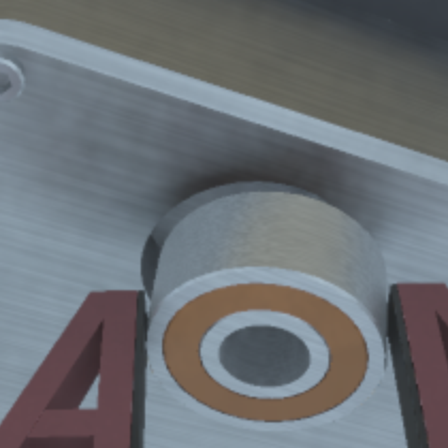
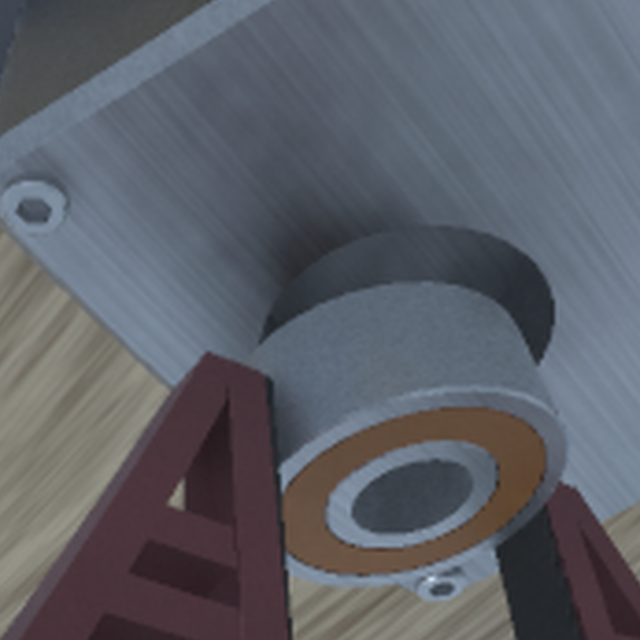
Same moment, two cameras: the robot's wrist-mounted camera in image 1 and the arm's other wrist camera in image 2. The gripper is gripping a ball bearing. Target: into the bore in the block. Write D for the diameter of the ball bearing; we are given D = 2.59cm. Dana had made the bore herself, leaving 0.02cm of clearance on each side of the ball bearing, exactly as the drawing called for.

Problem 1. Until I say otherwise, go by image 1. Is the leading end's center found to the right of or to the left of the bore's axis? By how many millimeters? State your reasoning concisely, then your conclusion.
Leading end at (271, 279), bore at (251, 269)
Gap along the axis ≈ 4.8 mm
Pushed straight in, it lands at (269, 251)
Its miss has a component of 19.2 px right
Scale that way ≈ 8.53 px/mm
Offset = 19.2 / 8.53 = 2.3 mm
Answer: right, 2.3 mm
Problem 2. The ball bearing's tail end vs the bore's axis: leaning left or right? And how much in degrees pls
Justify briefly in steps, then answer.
Leading end at (271, 279)
10 mm back along its center line: (265, 344)
If it were straight, that would be at (276, 342)
The difference has a component of 11.4 px left
At about 9.34 px/mm, that's 11.4 / 9.34 = 1.2 mm
Its tail end leans asin(1.2 / 10) = 7° that way, so its leading end points right
Answer: left, 7°
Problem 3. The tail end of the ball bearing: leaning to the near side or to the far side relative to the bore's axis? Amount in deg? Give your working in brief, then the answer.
Leading end at (271, 279)
10 mm back along its center line: (265, 344)
If it were straight, that would be at (276, 342)
The difference has a component of 1.2 px to the far side
At about 6.46 px/mm, that's 1.2 / 6.46 = 0.2 mm
Its tail end leans asin(0.2 / 10) = 1° that way, so its leading end points to the near side
Answer: far side, 1°
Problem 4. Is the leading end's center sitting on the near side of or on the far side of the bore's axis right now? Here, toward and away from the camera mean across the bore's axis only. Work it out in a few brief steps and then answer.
Image 1: leading end at (271, 279), bore at (251, 269)
Image 2: leading end at (378, 392), bore at (409, 341)
Let g be the gap along the axis, d the offset away from image 1's camera, and s the offset to the right in image 1
s ≈ 2.3 mm
In image 1 it looks 1.2 mm out along the axis: 0.68 g + 0.74 d - 0.01 s = 1.2
In image 2 it looks 3.7 mm out along the axis: 0.7 g - 0.53 d - 0.48 s = 3.7
Solving: g = 4.8 mm, d = -2.7 mm
Answer: near side
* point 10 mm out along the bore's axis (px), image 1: (255, 329)
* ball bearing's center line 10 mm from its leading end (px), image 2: (407, 481)
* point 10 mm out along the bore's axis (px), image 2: (427, 423)
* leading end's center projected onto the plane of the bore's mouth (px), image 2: (371, 354)
